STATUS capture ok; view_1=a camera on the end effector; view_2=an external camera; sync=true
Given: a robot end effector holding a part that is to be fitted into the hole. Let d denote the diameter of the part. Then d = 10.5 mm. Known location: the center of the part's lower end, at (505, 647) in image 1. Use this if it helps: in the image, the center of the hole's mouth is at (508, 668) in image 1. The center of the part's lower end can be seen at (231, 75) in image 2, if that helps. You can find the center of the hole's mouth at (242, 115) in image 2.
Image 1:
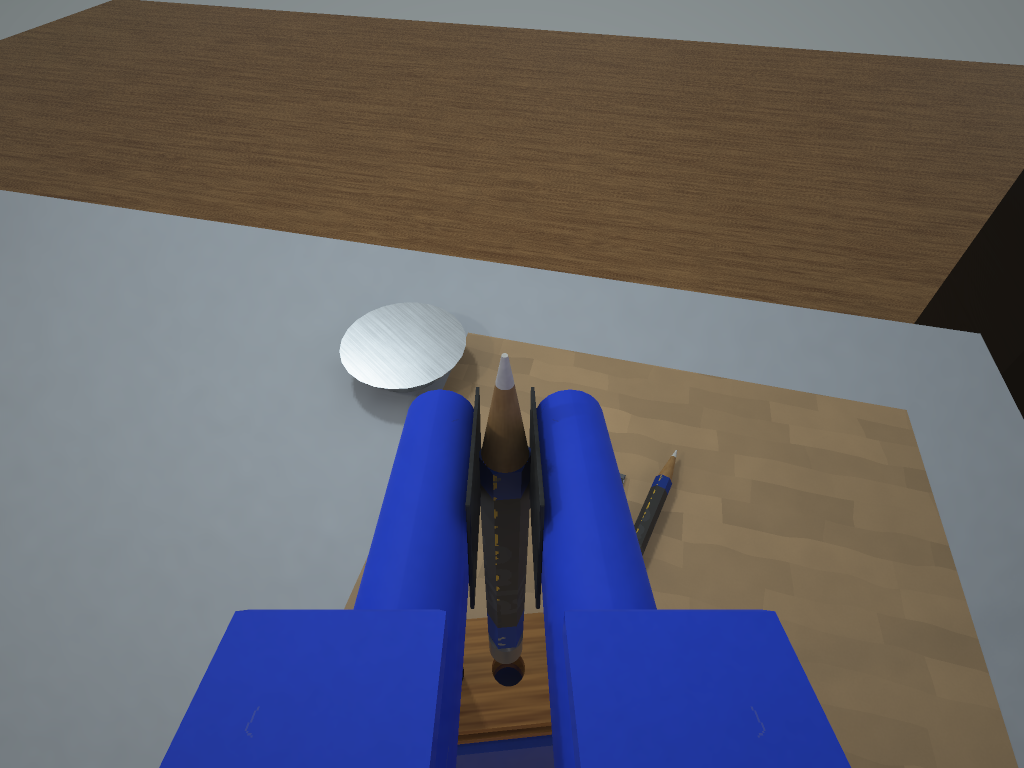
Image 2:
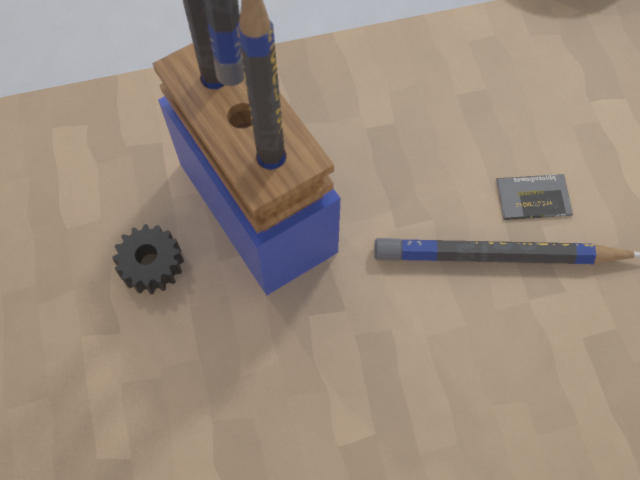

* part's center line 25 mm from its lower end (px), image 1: (505, 615)
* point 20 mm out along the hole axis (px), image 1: (508, 649)
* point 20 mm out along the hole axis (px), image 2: (236, 85)
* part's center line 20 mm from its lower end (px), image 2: (226, 38)
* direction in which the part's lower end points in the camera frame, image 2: [-0.02, 0.42, 0.91]
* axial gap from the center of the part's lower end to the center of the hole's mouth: 25.3 mm
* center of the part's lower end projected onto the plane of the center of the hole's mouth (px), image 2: (238, 115)
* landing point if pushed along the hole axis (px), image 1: (505, 671)

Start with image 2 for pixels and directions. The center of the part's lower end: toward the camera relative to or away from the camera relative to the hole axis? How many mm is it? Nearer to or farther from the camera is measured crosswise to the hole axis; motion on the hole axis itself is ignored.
0.6 mm away

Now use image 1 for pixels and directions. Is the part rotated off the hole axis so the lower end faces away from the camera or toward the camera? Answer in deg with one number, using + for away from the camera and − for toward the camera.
-2

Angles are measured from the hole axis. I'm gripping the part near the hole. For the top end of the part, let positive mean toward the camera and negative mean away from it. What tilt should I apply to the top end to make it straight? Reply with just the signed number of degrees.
2
